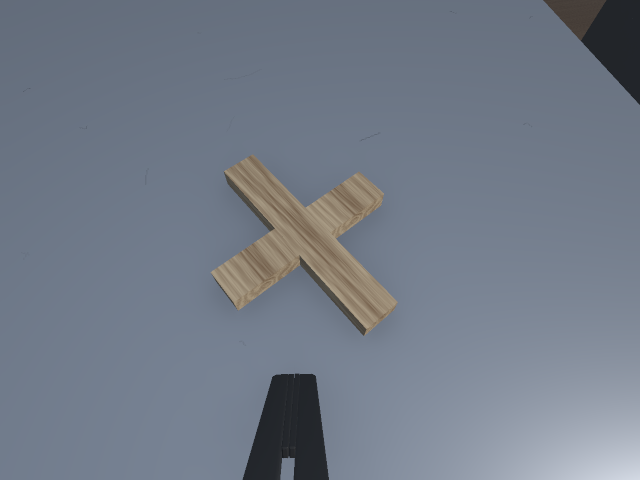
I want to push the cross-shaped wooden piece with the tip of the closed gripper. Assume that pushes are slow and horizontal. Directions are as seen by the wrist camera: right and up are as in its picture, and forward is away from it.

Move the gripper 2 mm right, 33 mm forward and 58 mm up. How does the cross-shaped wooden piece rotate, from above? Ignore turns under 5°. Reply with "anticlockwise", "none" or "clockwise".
none
